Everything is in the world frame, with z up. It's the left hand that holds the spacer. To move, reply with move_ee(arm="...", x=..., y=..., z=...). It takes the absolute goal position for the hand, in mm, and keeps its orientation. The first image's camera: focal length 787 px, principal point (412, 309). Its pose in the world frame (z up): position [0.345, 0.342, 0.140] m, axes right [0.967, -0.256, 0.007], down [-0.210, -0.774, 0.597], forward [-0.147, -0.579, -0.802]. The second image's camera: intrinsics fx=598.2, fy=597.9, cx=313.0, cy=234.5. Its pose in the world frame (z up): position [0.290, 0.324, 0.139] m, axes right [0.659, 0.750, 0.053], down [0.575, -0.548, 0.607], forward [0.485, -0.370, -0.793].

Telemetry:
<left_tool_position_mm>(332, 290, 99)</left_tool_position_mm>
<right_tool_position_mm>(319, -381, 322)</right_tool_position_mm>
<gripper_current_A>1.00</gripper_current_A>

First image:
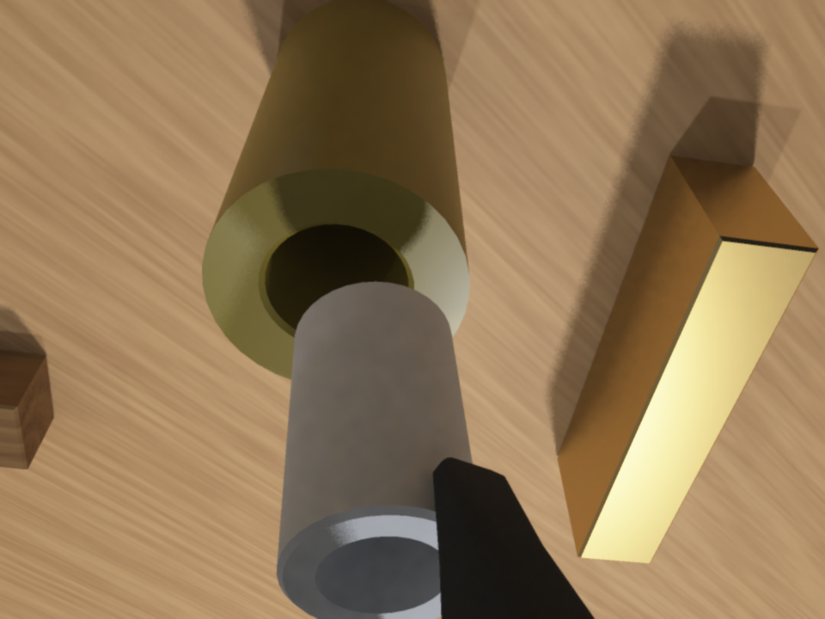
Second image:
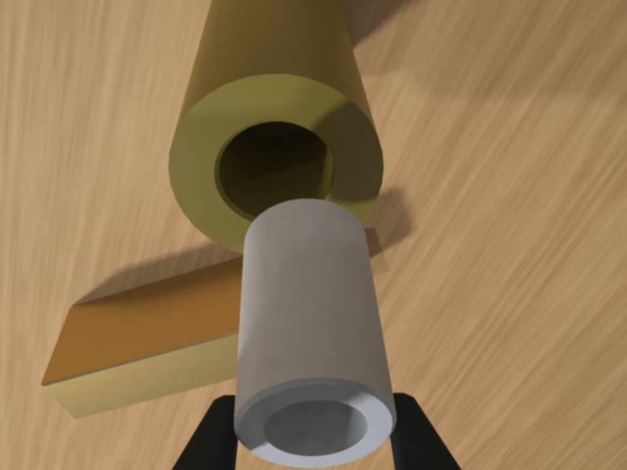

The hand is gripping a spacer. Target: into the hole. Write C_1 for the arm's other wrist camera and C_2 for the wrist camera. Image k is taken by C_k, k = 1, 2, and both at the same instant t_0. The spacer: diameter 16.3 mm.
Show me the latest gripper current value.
1.00 A
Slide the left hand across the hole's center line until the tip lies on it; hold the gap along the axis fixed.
move_ee(arm="left", x=327, y=290, z=99)
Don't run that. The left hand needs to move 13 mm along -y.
move_ee(arm="left", x=332, y=277, z=99)
